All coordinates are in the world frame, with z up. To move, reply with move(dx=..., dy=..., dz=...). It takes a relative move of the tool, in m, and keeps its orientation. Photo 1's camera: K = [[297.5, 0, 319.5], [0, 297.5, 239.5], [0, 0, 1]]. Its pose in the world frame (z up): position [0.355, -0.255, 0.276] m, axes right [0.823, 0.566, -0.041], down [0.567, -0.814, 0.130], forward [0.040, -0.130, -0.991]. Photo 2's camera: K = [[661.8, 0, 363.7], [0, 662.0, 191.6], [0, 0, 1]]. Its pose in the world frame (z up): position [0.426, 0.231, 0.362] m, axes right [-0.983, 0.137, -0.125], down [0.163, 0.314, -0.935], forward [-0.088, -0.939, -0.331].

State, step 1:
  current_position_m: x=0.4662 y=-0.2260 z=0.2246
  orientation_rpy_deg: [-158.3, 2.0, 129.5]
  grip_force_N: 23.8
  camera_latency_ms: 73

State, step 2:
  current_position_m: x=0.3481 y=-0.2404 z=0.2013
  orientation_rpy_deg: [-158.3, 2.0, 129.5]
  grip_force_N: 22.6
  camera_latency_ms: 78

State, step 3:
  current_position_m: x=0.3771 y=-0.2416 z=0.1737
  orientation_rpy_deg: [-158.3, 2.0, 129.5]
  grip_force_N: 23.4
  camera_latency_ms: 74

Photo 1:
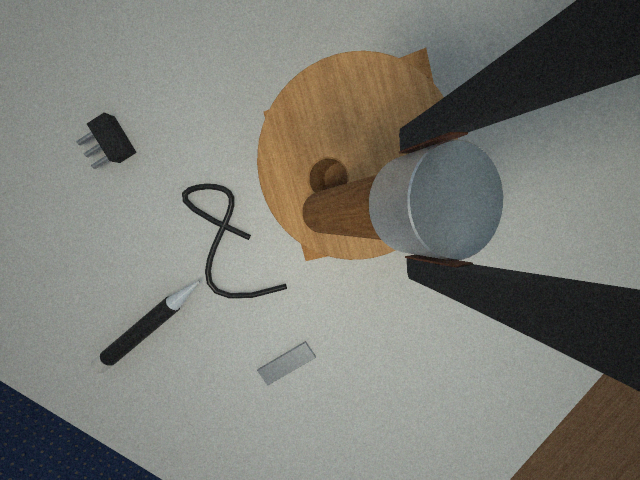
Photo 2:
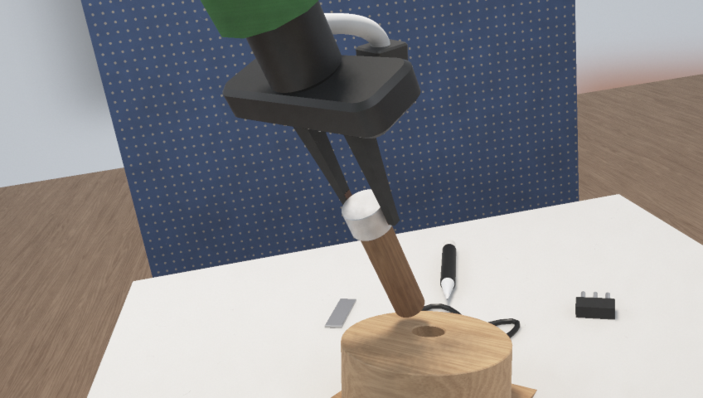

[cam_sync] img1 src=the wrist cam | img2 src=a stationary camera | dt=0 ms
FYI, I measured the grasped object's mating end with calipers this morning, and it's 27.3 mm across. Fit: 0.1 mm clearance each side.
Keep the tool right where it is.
move(dx=0.0000, dy=0.0000, dz=0.0000)
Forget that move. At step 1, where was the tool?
x=0.4662 y=-0.2260 z=0.2246
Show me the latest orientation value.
[-158.3, 2.0, 129.5]
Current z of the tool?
0.1737 m
